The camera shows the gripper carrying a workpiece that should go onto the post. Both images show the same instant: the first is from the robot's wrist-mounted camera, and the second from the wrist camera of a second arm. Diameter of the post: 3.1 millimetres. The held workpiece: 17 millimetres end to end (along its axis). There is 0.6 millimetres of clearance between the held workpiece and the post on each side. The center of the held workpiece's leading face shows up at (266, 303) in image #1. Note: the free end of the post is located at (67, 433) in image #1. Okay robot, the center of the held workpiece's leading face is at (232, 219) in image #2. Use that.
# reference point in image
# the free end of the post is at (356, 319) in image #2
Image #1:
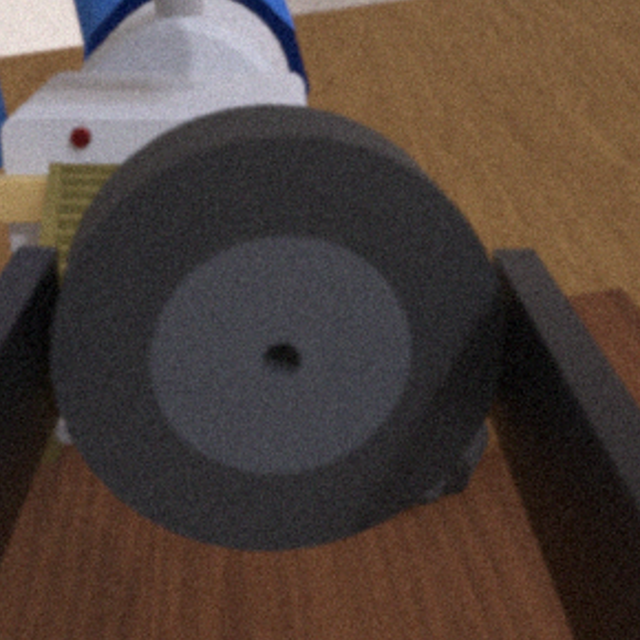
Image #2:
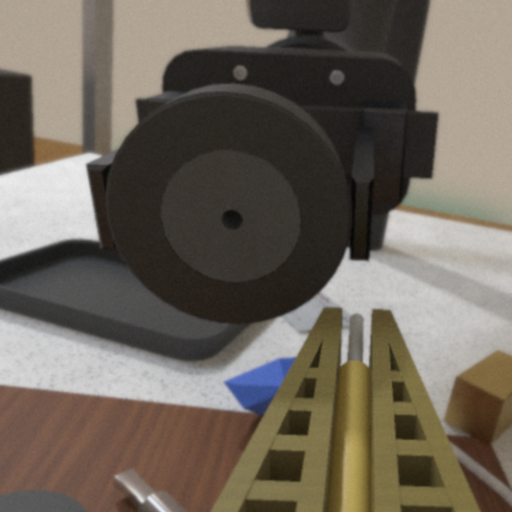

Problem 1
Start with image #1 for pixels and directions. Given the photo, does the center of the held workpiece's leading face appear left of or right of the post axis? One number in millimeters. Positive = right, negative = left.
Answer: 21
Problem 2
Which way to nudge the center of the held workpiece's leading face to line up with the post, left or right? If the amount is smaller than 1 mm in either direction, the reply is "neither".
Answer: Left
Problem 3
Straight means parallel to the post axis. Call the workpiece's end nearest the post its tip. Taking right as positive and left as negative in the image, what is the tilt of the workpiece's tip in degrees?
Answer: -6°
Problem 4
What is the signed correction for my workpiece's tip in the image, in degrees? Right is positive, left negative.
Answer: 6°
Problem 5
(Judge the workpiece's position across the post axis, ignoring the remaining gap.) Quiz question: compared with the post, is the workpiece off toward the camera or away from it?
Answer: Toward it
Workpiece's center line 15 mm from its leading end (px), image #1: (279, 354)
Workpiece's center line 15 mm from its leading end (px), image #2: (239, 199)
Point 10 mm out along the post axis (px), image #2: (357, 299)
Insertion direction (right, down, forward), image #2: [-0.01, 0.43, -0.90]
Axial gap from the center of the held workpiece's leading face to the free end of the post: 3 mm
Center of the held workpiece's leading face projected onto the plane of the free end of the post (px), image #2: (228, 224)
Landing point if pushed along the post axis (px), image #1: (266, 294)
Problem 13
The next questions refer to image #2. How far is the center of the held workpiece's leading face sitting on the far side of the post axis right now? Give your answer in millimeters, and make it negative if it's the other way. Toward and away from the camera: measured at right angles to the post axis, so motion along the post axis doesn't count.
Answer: -12
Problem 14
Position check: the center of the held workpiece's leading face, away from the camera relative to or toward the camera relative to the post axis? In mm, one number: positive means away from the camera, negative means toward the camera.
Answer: -12
